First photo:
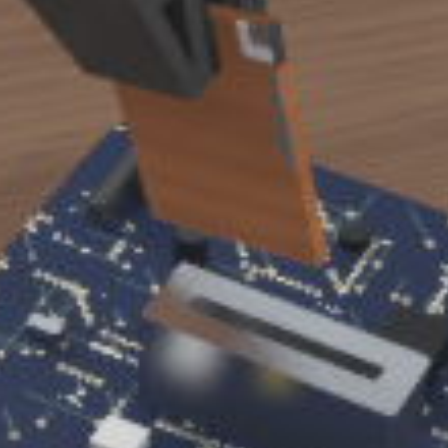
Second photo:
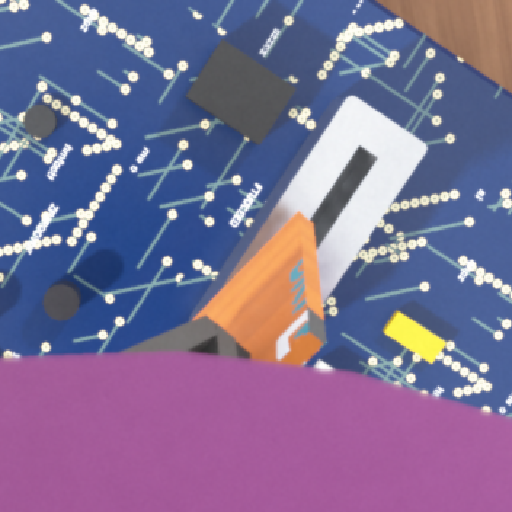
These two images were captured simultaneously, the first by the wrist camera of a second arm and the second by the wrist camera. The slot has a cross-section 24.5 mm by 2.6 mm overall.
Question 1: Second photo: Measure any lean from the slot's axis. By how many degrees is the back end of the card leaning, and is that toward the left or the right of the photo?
4°, toward the left.
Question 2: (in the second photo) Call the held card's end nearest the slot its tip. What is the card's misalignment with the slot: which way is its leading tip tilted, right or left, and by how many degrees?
Right, 4 degrees
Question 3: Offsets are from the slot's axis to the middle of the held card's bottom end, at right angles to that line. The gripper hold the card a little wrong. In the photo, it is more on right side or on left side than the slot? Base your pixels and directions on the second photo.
Left side
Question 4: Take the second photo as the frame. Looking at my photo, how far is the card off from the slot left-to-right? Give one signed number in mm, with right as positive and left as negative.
-9.1 mm
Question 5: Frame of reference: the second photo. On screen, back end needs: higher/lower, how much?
Higher, 15°
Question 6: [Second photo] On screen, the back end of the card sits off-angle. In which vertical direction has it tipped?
Down
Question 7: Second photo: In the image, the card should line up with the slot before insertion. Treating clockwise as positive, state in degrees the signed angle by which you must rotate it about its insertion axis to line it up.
-9°
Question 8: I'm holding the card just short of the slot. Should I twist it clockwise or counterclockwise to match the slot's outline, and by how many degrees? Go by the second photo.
Counterclockwise, 9 degrees.
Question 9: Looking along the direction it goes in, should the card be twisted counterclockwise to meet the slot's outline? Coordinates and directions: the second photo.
Yes.
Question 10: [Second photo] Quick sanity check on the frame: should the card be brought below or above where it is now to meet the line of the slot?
Above
